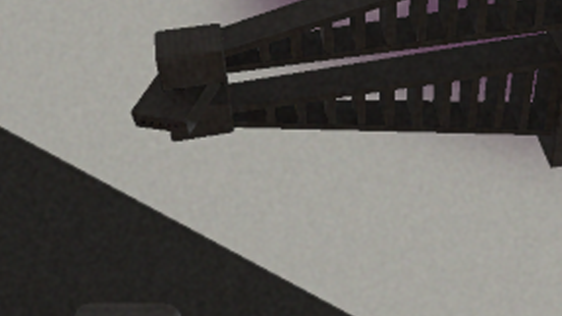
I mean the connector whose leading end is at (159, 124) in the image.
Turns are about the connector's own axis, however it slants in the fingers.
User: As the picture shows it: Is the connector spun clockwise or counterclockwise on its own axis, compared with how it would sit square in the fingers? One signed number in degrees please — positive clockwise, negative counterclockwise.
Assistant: -8

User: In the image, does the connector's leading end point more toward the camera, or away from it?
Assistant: Toward
